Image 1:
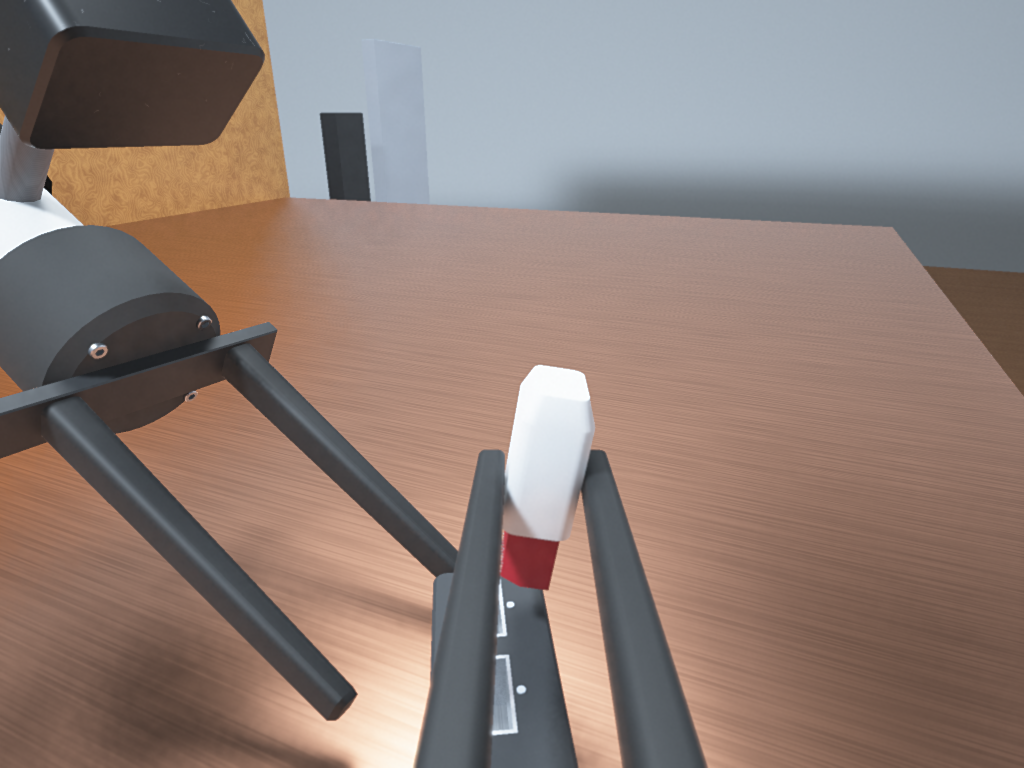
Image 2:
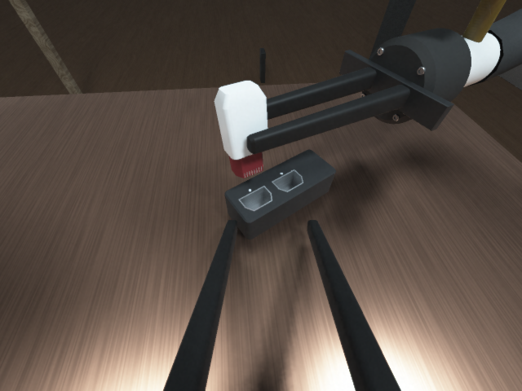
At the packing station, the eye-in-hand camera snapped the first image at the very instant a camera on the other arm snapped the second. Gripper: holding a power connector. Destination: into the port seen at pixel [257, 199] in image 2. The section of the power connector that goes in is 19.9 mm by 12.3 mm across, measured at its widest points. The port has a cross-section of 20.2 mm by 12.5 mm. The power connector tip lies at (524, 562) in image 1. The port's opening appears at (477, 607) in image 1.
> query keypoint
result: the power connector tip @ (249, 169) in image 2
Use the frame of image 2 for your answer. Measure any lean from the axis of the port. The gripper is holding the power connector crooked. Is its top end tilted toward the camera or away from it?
away
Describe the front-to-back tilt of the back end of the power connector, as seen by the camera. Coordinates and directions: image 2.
Leaning away from the camera
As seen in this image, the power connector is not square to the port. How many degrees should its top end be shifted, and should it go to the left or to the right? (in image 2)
4 degrees, to the right
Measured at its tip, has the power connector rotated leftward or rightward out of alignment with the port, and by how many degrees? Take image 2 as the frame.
Rightward, 4°
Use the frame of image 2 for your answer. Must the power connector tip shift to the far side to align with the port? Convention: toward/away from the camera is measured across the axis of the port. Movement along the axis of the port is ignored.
no
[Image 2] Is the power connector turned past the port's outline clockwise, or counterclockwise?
clockwise
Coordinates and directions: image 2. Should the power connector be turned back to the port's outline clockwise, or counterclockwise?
counterclockwise
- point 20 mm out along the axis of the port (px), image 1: (475, 548)
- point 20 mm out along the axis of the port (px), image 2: (257, 179)
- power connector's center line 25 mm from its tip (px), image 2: (244, 135)
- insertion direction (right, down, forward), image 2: [-0.02, 0.62, 0.79]
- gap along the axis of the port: 16.4 mm
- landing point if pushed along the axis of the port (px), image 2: (249, 186)
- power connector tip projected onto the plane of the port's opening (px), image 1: (524, 610)
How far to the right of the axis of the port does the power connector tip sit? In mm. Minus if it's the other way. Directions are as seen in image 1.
12.8
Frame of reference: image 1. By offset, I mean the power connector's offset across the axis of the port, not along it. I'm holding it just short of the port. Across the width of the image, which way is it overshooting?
To the right.
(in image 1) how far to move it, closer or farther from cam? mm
farther, 1.4 mm
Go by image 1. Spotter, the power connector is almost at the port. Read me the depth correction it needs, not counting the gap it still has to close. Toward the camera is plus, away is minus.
-1.4 mm
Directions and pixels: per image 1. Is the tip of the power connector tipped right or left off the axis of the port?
left
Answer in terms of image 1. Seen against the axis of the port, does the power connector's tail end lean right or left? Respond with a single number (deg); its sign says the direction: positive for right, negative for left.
9
